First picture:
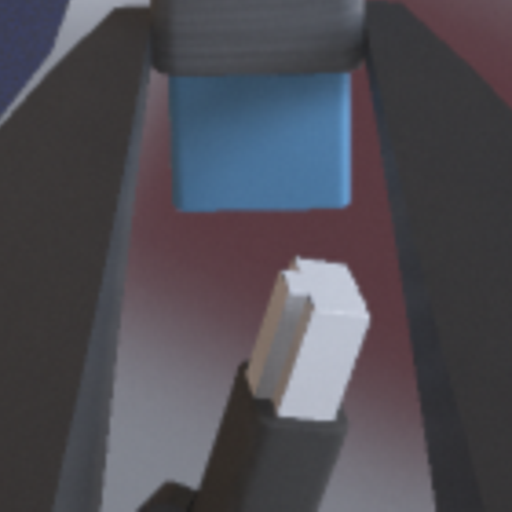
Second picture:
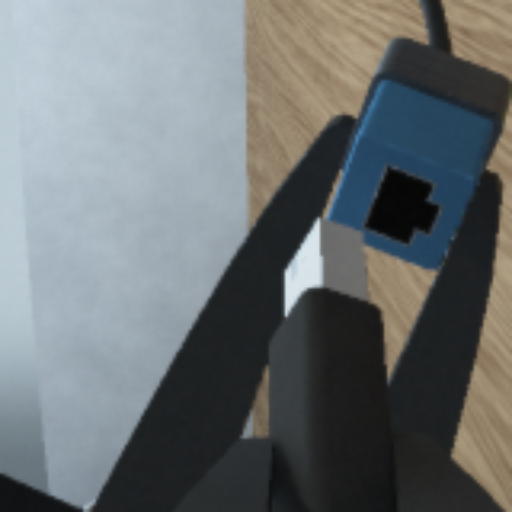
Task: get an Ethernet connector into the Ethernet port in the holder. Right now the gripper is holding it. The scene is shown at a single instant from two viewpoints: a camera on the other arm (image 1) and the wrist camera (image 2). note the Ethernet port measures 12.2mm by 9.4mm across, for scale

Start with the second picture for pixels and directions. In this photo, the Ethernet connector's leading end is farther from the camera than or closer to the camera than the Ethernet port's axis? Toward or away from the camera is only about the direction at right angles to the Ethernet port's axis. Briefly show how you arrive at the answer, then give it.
The second picture: tip at (323, 251), Ethernet port at (398, 206)
The first picture: tip at (331, 286), Ethernet port at (260, 175)
Let g be the gap along the axis, d the offset away from the second picture's camera, and s the offset to the right in the second picture
s ≈ -7.6 mm
In the second picture it looks 9.7 mm out along the axis: 0.61 g + 0.79 d + 0.03 s = 9.7
In the first picture it looks 12.9 mm out along the axis: 0.92 g + 0.4 d = 12.9
Solving: g = 12.9 mm, d = 2.6 mm
Final answer: farther

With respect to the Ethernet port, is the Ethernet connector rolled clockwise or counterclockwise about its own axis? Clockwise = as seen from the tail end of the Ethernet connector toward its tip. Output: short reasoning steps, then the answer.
Across its tip, its midline runs from (294, 242) to (351, 261)
Matched to the Ethernet port, that would run from (292, 245) to (353, 257)
So it's rolled about 10° clockwise
Final answer: clockwise

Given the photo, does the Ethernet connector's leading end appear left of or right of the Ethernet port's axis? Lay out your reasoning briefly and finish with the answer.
Tip at (323, 251), Ethernet port at (398, 206)
Gap along the axis ≈ 13.0 mm
Pushed straight in, it lands at (345, 199)
Its miss has a component of 51.5 px left
Scale that way ≈ 6.77 px/mm
Offset = 51.5 / 6.77 = 7.6 mm
Final answer: left

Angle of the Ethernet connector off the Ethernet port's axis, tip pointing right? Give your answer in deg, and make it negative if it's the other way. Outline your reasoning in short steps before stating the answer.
Tip at (323, 251)
30 mm back along its center line: (327, 412)
If it were straight, that would be at (260, 396)
The difference has a component of 68.3 px right
At about 8.12 px/mm, that's 68.3 / 8.12 = 8.4 mm
Its tail end leans asin(8.4 / 30) = 16° that way, so its tip points left
Final answer: -16
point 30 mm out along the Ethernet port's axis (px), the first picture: (265, 401)
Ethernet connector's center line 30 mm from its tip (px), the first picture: (260, 488)
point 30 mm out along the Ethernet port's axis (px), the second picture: (349, 338)
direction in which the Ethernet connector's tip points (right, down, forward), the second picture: [-0.02, -0.58, 0.81]
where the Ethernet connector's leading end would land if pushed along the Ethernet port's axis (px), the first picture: (330, 182)
